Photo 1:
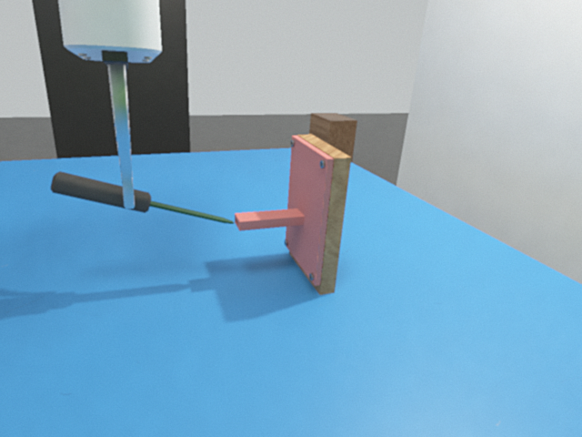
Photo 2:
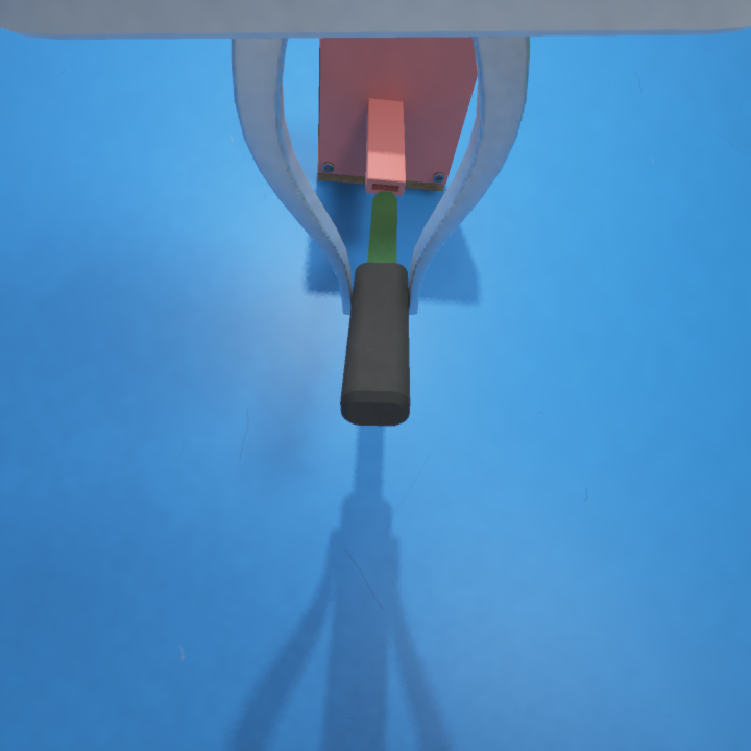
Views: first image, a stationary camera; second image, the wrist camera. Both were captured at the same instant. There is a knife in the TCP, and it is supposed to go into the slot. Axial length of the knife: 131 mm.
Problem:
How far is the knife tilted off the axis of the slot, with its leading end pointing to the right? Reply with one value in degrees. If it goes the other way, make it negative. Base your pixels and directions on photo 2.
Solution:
1
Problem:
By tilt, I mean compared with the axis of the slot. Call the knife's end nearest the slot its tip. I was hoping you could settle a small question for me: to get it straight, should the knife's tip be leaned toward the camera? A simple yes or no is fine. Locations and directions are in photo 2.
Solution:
Yes
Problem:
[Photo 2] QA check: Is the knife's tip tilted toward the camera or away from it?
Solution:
The tip is tilted 18° away from the camera.
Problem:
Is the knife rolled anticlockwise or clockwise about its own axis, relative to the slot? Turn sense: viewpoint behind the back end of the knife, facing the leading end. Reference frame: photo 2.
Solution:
Anticlockwise
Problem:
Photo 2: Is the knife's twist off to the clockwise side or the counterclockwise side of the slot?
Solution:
counterclockwise
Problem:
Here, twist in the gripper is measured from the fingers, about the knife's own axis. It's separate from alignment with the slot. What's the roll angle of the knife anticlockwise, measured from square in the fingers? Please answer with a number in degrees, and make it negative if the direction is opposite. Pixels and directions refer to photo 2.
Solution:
0
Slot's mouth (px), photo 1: (236, 222)
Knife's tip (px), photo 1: (233, 222)
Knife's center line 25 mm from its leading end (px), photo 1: (203, 215)
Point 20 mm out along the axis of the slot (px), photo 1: (212, 224)
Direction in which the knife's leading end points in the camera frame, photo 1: [0.89, 0.22, 0.39]
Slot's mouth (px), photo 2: (385, 187)
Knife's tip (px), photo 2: (385, 192)
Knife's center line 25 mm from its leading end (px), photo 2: (384, 220)
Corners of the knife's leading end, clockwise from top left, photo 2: (379, 191), (391, 191), (391, 193), (379, 193)
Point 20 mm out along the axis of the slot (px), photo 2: (385, 220)
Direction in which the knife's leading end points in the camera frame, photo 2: [0.04, -0.70, 0.71]
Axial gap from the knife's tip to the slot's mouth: 3.1 mm
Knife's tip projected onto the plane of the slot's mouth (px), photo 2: (385, 187)
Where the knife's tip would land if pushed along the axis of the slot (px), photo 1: (236, 222)
